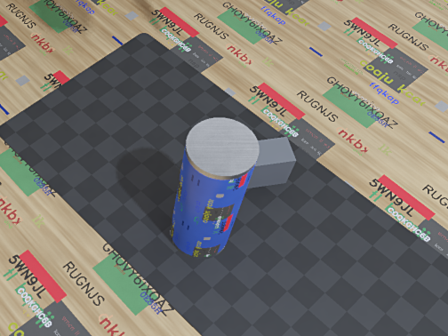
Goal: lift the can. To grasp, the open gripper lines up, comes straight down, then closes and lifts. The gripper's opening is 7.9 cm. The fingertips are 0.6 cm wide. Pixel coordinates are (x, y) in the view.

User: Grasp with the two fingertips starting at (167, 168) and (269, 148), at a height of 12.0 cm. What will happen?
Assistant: It's held firmly, and lifts cleanly.
